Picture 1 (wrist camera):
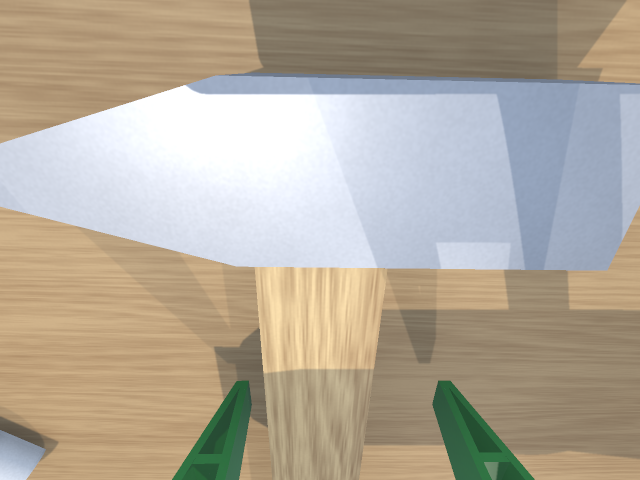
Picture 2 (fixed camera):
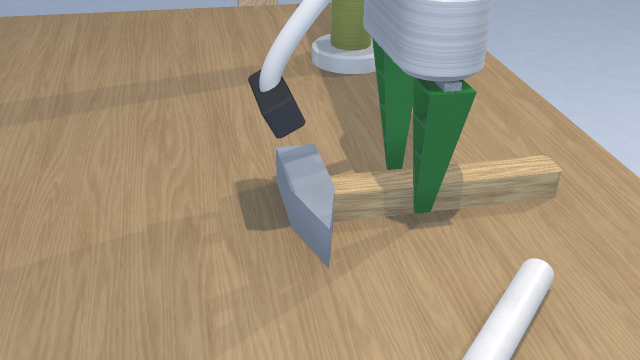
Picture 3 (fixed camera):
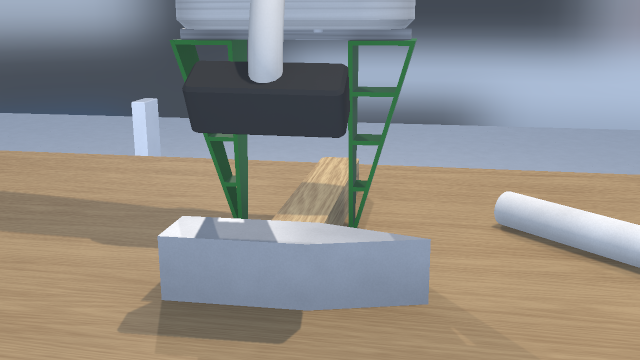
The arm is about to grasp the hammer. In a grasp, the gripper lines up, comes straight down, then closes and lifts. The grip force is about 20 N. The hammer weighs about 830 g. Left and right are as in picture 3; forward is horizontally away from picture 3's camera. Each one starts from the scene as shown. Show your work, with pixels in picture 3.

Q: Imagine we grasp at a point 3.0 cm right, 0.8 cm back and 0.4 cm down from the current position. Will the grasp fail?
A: Open fingertips: (295, 233) and (403, 238)
Their height above the table: 0.4 cm
Way in: a finger hits the hammer at (292, 204).
Answer: Yes.

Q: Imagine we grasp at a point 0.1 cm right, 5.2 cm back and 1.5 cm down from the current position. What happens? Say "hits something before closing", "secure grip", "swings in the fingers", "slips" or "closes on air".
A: Open fingertips: (238, 279) and (356, 287)
Their height above the table: -0.7 cm
Way in: a finger hits the table at (227, 272).
Answer: hits something before closing
